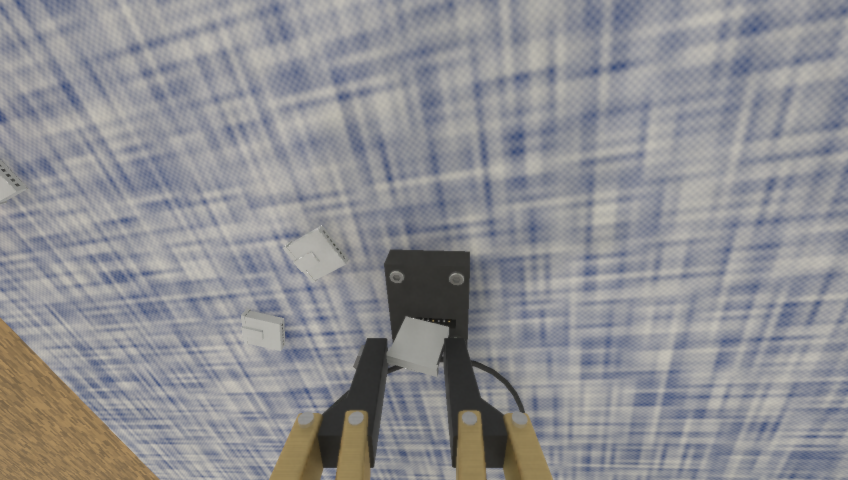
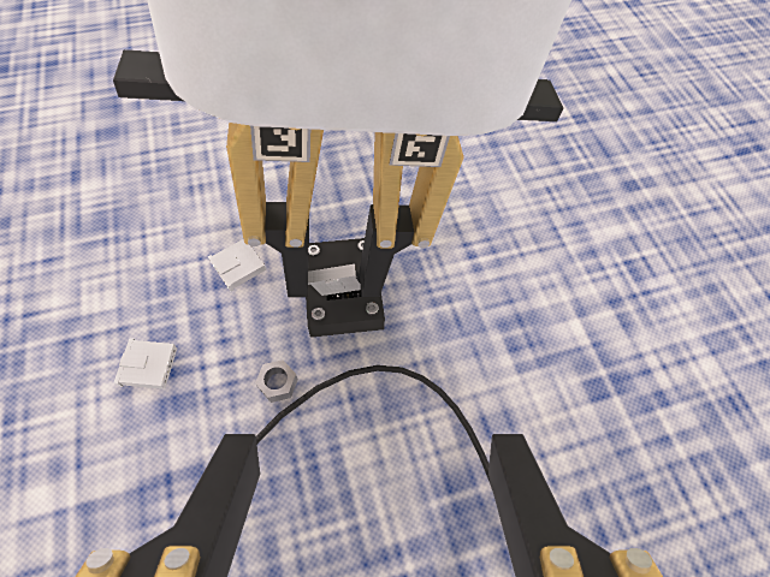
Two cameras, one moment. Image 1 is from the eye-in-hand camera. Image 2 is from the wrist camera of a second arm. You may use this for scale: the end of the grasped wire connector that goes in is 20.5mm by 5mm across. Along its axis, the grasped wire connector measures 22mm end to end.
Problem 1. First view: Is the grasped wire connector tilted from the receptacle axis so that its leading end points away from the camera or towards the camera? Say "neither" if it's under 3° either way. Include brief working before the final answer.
If it were straight, the grasped wire connector would be seen about 42° from end-on
It's seen about 55° from end-on
Its back end leans 55 - 42 = 13° away from the camera, so its leading end points towards the camera
Final answer: Towards
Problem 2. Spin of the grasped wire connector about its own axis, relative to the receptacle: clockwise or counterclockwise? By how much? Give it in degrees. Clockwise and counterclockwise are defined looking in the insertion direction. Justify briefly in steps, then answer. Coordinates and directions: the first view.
Across its leading end, its midline runs from [406, 319] to [449, 330]
Matched to the receptacle, that would run from [406, 319] to [449, 329]
So it's rolled about 2° clockwise
Final answer: Clockwise, 2°
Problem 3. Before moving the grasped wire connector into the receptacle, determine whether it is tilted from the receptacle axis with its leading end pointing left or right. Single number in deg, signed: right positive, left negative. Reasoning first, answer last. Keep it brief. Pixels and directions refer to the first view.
Leading end at [427, 324]
20 mm back along its center line: [412, 362]
If it were straight, that would be at [422, 358]
The difference has a component of 9.3 px left
At about 2.47 px/mm, that's 9.3 / 2.47 = 3.8 mm
Its back end leans asin(3.8 / 20) = 11° that way, so its leading end points right
Final answer: 11
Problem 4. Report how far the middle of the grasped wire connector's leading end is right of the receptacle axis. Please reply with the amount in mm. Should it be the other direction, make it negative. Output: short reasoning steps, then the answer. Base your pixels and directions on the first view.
Leading end at [427, 324], receptacle at [433, 322]
Gap along the axis ≈ 3.2 mm
Pushed straight in, it lands at [428, 319]
Its miss has a component of 5.2 px left
Scale that way ≈ 2.16 px/mm
Offset = 5.2 / 2.16 = 2.4 mm
Final answer: -2.4
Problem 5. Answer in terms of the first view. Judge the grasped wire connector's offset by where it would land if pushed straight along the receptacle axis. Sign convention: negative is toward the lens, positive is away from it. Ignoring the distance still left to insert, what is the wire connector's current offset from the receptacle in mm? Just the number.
-1.3
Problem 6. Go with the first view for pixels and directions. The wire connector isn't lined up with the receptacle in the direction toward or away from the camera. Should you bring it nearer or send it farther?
Farther
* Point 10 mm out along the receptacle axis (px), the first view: [430, 338]
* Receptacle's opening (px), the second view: [347, 293]
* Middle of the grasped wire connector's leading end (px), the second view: [342, 287]
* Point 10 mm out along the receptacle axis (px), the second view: [347, 283]
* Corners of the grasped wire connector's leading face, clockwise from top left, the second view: [321, 286], [362, 279], [363, 289], [322, 295]
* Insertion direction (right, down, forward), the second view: [-0.03, 0.48, 0.88]
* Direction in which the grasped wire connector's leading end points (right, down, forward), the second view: [0.16, 0.29, 0.94]
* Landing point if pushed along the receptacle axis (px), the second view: [343, 290]
